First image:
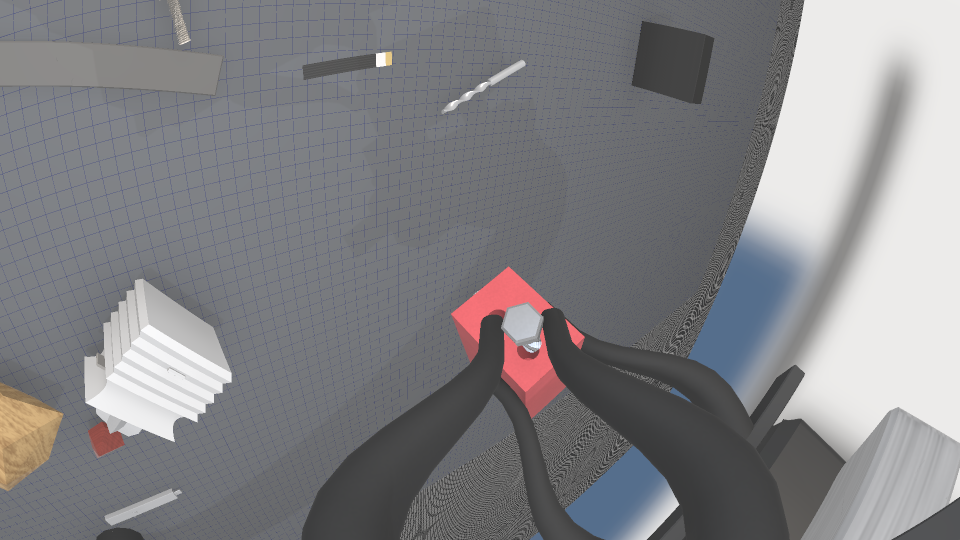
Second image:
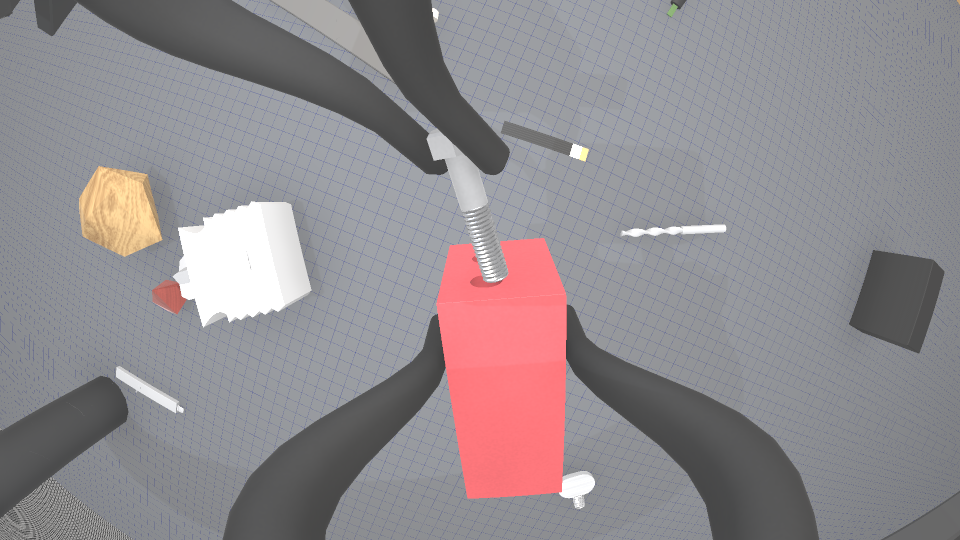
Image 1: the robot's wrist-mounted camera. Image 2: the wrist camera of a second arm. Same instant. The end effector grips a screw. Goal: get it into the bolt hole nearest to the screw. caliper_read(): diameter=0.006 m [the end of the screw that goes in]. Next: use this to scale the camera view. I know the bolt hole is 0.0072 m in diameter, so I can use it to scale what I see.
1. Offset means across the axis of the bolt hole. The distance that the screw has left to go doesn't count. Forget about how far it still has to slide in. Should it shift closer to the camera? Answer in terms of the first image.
Yes

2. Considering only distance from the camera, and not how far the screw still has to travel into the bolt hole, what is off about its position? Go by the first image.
It is too far from the camera

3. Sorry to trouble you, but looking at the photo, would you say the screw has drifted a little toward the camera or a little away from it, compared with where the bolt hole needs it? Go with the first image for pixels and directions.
away

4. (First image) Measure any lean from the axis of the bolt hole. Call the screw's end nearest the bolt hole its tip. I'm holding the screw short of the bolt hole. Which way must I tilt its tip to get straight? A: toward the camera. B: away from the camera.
A

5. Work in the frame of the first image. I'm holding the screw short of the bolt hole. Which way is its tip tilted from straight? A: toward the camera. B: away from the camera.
B

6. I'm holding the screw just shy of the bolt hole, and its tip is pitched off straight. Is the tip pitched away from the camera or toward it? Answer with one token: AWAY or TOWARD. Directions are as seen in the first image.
AWAY

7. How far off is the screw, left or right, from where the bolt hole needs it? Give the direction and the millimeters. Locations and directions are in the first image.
1.2 mm right

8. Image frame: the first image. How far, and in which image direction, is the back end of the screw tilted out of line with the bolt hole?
4.7° to the left

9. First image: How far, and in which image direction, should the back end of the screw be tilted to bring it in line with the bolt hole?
4.7° to the right

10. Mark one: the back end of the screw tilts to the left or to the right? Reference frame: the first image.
left
